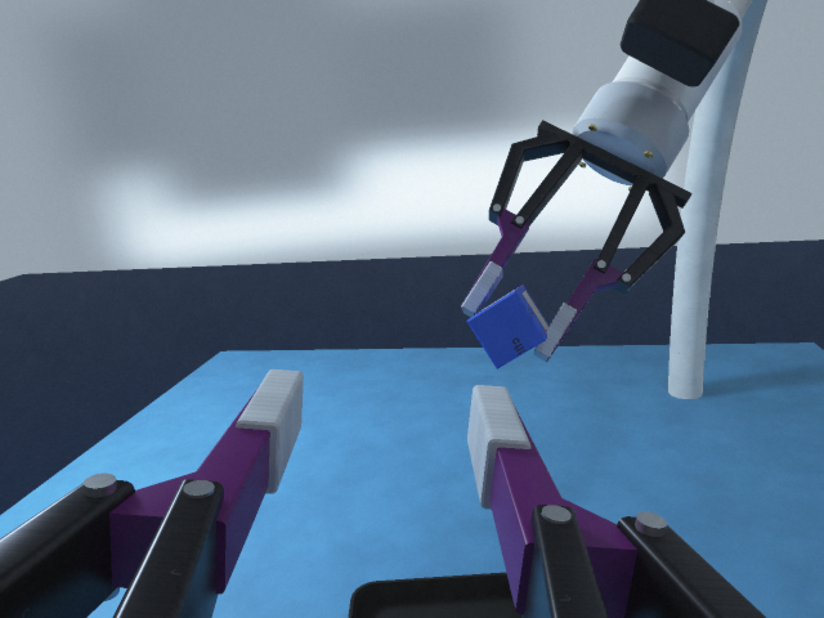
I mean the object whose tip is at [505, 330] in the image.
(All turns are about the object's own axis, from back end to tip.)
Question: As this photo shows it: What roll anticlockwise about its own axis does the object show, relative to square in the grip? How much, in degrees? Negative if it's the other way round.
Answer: -28

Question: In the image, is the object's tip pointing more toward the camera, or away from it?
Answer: Toward
